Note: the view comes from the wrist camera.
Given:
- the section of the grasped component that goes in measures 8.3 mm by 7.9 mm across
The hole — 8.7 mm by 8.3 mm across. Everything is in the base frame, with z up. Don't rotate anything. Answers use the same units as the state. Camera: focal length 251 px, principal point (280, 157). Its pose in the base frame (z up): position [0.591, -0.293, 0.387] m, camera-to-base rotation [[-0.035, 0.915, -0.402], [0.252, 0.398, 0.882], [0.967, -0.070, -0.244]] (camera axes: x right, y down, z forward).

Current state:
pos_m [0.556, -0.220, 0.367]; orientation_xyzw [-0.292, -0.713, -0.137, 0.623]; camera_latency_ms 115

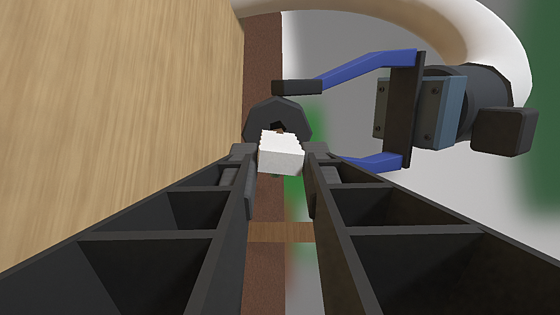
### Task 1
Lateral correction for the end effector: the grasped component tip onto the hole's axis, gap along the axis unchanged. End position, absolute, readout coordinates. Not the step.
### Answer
[0.556, -0.220, 0.367]

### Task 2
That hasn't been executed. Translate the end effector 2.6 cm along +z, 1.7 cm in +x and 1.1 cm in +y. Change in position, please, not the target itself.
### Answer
[0.017, 0.011, 0.026]
